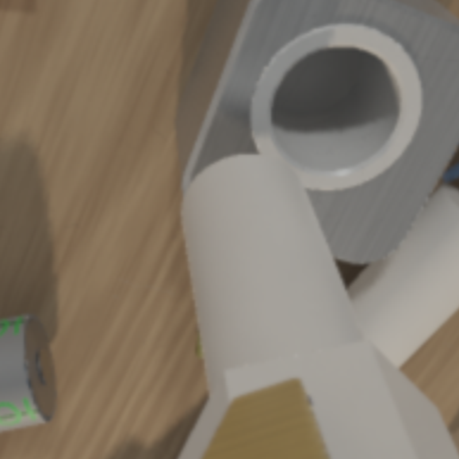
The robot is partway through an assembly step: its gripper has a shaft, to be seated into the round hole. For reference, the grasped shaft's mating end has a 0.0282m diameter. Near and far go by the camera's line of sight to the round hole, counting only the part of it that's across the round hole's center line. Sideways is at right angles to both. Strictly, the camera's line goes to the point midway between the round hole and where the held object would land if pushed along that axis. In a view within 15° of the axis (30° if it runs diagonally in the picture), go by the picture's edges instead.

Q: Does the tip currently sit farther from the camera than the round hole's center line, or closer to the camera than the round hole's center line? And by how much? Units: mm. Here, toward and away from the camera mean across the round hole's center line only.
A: farther, 7.1 mm
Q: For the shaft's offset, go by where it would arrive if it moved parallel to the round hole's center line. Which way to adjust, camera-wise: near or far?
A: Near.
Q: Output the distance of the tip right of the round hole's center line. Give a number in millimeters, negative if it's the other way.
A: -27.3
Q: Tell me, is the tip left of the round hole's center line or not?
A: yes
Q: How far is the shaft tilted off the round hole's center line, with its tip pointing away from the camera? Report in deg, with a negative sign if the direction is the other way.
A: -4.6
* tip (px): x=244, y=209
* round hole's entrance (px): x=337, y=113
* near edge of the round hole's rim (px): x=317, y=53
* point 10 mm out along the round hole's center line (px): x=347, y=130
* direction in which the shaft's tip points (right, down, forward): [-0.17, -0.60, 0.78]
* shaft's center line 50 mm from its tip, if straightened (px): x=280, y=355
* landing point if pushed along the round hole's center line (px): x=237, y=183
